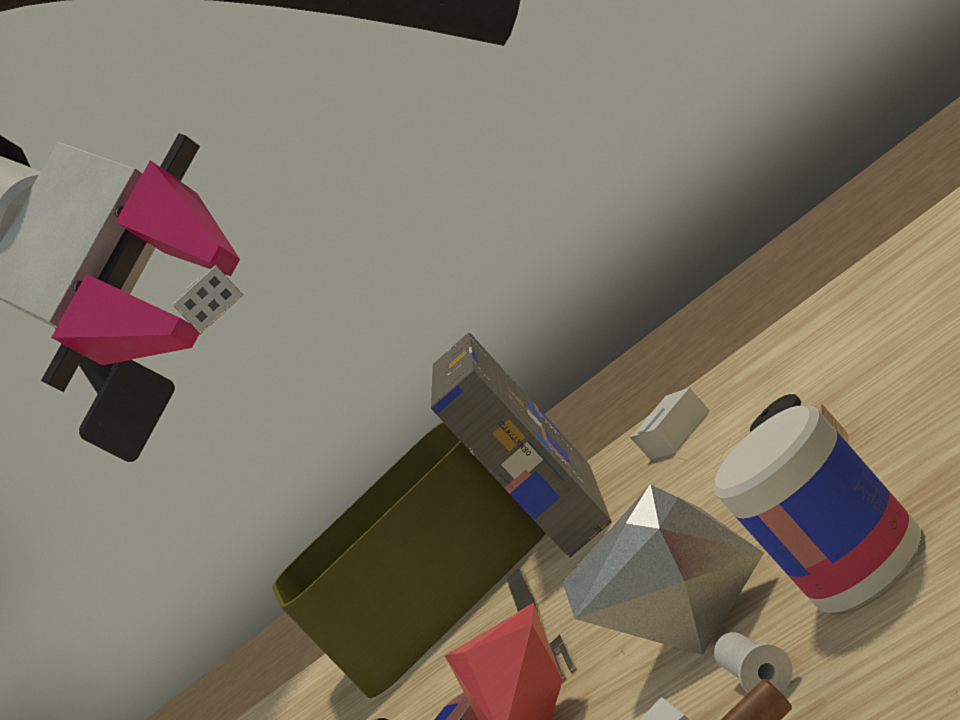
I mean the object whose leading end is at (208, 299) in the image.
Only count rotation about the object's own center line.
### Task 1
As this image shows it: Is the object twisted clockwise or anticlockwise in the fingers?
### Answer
Clockwise
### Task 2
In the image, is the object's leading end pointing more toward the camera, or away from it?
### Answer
Toward
